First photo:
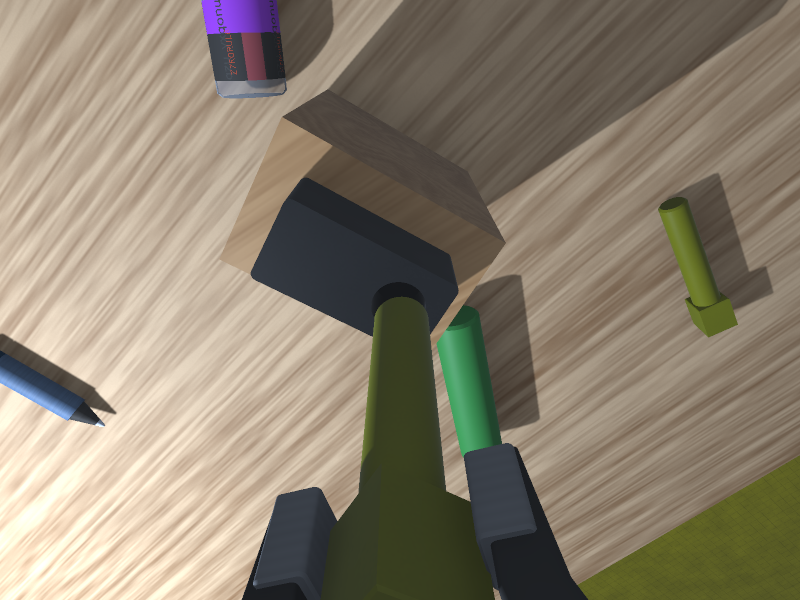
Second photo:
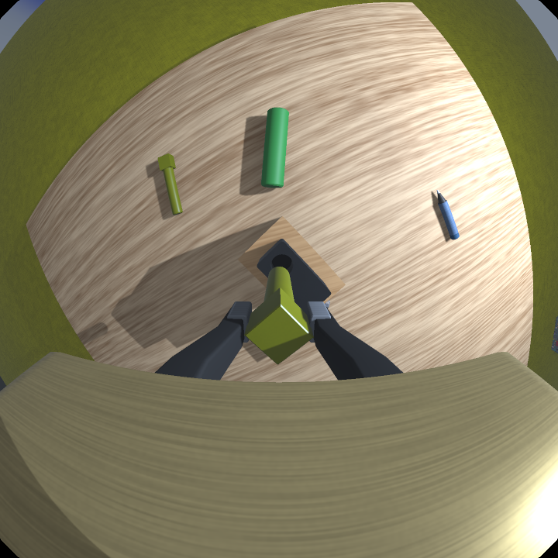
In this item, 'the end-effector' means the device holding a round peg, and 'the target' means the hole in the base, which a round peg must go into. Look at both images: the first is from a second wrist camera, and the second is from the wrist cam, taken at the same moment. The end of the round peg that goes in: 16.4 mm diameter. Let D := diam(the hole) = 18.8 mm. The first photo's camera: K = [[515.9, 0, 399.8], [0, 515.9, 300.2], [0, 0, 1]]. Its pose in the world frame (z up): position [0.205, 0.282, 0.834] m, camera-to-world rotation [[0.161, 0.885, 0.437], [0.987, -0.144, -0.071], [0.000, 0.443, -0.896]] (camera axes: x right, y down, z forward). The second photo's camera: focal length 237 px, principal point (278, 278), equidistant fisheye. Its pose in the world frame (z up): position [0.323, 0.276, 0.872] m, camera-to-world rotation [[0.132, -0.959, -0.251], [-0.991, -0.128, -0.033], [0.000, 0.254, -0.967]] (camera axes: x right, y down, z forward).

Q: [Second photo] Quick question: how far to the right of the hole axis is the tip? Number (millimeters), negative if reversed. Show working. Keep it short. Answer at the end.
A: Tip at (279, 276), hole at (282, 265)
Gap along the axis ≈ 18.9 mm
Pushed straight in, it lands at (279, 271)
Its miss has a component of 3.0 px to the left
Scale that way ≈ 1.18 px/mm
Offset = 3.0 / 1.18 = 2.5 mm
=> -2.5

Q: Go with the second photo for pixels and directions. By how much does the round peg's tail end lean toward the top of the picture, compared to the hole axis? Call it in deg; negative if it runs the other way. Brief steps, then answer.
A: Tip at (279, 276)
50 mm back along its center line: (279, 298)
If it were straight, that would be at (279, 298)
The difference has a component of 0.0 px toward the top of the picture
At about 1.66 px/mm, that's 0.0 / 1.66 = 0.0 mm
Its tail end leans asin(0.0 / 50) = 0° that way
=> 0

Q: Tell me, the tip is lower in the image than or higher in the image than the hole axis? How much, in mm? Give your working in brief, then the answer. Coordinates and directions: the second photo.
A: Tip at (279, 276), hole at (282, 265)
Gap along the axis ≈ 18.9 mm
Pushed straight in, it lands at (279, 271)
Its miss has a component of 5.8 px toward the bottom of the picture
Scale that way ≈ 1.16 px/mm
Offset = 5.8 / 1.16 = 5.0 mm
=> lower, 5.0 mm
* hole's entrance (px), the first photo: (398, 307)
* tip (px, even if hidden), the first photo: (401, 319)
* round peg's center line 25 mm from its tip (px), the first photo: (401, 364)
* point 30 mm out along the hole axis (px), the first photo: (398, 354)
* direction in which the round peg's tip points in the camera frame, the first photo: [0.00, -0.44, 0.90]
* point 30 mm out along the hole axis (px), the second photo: (282, 273)
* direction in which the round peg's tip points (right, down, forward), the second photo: [0.00, -0.25, 0.97]
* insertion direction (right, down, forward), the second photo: [0.00, -0.25, 0.97]
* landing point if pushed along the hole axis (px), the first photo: (401, 292)
